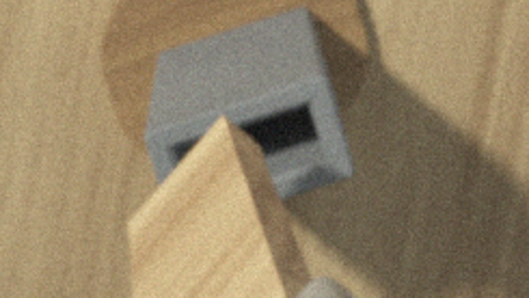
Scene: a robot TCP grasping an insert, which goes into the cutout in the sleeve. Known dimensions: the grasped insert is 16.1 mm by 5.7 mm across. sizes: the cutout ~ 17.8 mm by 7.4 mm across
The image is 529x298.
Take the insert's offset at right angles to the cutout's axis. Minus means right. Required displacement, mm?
-6.9 mm
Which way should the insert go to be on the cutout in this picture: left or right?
right
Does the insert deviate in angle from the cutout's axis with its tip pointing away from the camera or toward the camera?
Away
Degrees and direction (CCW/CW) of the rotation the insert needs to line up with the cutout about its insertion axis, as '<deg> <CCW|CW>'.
30 CW
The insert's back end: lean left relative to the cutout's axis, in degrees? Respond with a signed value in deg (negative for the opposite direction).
-5
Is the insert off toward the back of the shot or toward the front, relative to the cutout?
Toward the front
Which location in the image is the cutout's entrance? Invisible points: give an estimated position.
(250, 155)
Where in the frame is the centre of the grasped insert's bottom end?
(193, 182)
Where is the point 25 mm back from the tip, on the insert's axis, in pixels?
(212, 265)
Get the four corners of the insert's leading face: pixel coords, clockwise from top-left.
(222, 123), (247, 145), (163, 241), (138, 219)
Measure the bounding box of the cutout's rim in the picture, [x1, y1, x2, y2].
[174, 106, 326, 205]
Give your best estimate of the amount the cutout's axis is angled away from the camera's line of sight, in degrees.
20 degrees
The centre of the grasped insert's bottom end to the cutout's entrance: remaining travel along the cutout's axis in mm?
12.6 mm
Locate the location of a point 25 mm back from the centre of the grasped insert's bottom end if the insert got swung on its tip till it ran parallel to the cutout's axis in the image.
(188, 278)
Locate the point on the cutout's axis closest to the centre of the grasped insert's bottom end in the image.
(252, 194)
